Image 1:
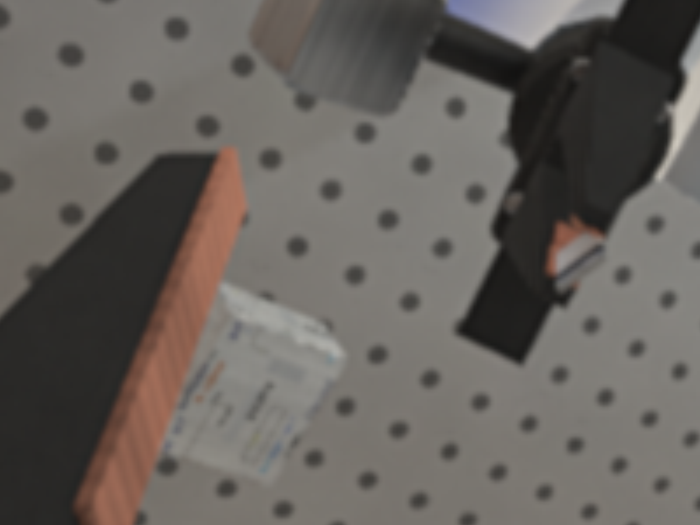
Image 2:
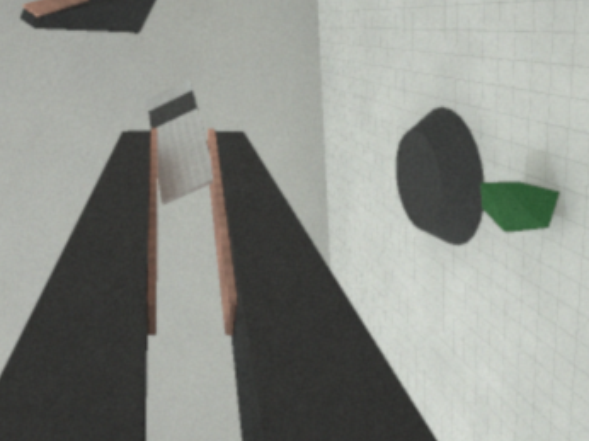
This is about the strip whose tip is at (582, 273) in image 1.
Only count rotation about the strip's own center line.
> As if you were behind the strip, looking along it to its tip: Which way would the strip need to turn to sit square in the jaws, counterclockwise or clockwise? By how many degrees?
26.4 degrees clockwise
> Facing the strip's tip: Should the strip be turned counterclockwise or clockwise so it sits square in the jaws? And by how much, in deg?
26.4 degrees counterclockwise
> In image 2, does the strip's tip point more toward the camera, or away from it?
away
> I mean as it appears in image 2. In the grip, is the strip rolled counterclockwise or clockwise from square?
counterclockwise
